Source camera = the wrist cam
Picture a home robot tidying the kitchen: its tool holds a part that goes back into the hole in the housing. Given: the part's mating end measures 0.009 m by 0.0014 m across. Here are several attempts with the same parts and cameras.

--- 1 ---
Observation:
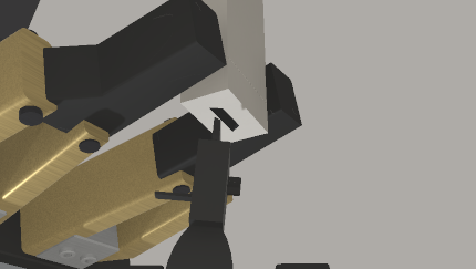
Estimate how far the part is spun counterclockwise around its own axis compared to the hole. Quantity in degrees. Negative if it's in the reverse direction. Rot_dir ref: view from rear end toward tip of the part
-27
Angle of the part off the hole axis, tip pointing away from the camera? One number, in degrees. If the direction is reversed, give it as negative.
+4
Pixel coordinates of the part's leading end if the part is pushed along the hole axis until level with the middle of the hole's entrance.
[217, 109]

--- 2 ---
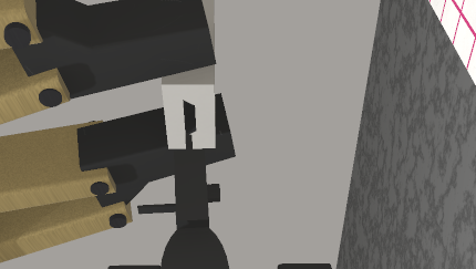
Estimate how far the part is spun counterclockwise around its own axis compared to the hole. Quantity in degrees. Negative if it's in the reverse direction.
0
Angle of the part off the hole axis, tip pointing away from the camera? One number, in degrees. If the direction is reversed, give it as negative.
+1
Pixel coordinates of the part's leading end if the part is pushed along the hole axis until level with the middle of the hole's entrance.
[190, 119]

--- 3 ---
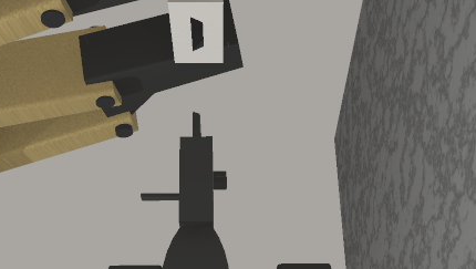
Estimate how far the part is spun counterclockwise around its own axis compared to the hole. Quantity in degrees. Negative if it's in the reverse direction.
0
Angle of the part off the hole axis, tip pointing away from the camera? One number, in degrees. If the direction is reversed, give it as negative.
0
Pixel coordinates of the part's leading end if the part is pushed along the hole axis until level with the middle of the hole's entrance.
[197, 34]

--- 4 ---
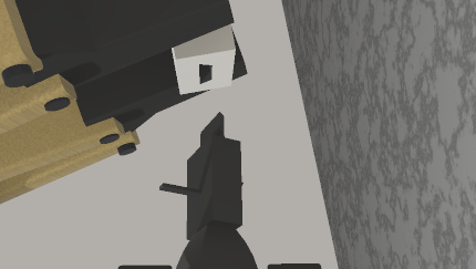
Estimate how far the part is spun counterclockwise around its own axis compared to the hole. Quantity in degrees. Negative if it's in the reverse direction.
-26
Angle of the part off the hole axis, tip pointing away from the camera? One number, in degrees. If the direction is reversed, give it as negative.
+16
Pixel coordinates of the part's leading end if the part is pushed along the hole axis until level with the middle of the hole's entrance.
[205, 81]

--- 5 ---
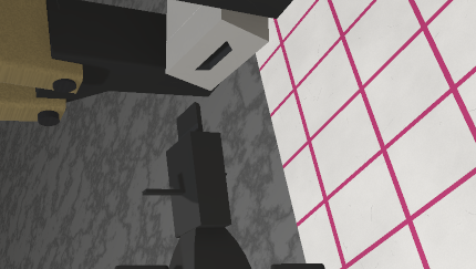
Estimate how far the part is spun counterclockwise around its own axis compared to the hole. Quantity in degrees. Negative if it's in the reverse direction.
+8
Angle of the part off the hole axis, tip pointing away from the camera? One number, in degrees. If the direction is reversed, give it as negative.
-10
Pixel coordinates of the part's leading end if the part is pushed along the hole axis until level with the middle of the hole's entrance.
[188, 62]

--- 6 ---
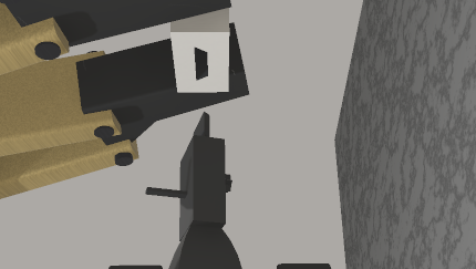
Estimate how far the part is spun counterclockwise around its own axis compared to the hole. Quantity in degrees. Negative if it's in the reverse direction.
-16
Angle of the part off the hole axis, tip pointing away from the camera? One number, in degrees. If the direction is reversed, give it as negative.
0
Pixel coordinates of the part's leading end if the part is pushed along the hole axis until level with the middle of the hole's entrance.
[201, 77]

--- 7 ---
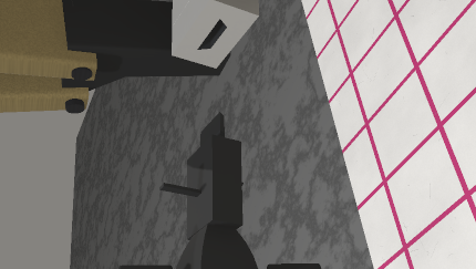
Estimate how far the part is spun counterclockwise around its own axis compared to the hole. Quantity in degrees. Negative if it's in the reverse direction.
0
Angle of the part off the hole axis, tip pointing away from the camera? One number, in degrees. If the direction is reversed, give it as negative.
0
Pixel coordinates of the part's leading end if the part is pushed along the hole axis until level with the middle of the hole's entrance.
[212, 37]
